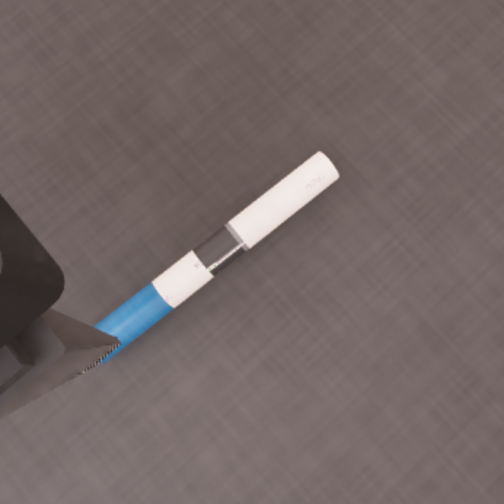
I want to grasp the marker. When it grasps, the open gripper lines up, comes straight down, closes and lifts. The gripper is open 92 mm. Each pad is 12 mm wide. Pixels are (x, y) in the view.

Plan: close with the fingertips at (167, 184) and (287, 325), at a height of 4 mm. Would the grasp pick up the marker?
Yes
